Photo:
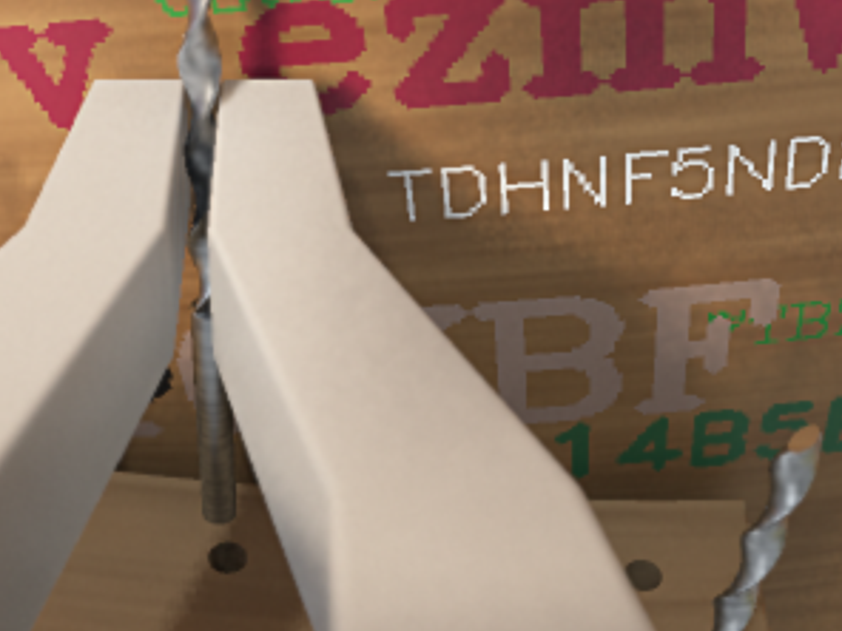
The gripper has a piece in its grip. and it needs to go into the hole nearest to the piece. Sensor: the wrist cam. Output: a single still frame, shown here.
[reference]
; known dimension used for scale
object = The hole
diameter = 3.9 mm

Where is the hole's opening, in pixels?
[227, 557]
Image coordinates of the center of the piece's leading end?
[219, 514]
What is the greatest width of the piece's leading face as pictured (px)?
34
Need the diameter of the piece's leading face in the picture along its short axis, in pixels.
25
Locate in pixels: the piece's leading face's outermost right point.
[236, 513]
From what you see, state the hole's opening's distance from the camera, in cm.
12.4 cm
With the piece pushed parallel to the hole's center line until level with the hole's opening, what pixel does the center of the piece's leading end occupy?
[222, 556]
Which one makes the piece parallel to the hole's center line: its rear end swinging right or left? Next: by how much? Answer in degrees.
0°
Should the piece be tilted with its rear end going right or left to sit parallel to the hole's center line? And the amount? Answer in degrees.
0°
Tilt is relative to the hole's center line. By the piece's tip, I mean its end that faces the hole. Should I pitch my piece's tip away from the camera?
Yes.
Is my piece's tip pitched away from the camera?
No.
